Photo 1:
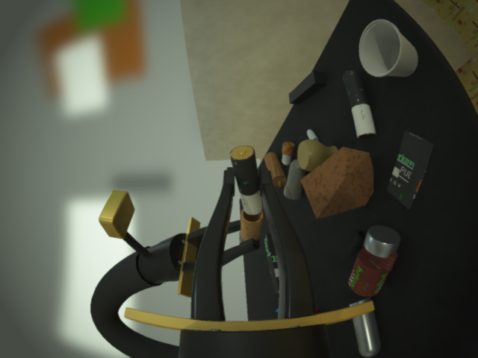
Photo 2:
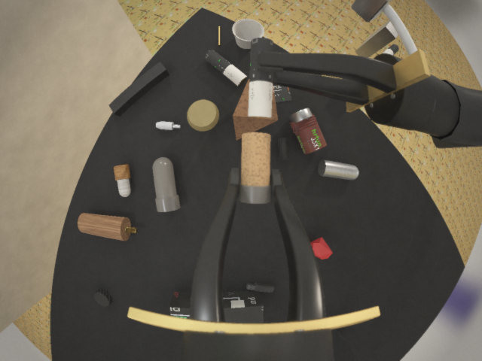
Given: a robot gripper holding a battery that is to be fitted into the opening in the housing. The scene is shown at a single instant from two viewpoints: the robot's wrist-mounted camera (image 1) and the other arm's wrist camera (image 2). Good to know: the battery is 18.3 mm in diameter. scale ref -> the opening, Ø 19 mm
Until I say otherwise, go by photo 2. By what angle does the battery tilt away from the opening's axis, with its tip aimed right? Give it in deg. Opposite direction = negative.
-2
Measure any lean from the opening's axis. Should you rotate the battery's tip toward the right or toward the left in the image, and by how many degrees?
Toward the right, 2°
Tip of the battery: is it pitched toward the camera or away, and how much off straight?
Away, 11°
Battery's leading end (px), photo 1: (253, 207)
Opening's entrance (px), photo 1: (252, 214)
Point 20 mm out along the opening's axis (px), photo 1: (253, 201)
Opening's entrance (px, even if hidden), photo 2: (256, 134)
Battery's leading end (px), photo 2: (259, 117)
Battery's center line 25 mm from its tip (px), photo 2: (260, 86)
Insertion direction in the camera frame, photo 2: [-0.02, 1.00, 0.09]
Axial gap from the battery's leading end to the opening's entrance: 14 mm
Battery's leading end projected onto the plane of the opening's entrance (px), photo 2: (259, 134)
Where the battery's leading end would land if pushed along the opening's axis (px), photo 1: (252, 216)
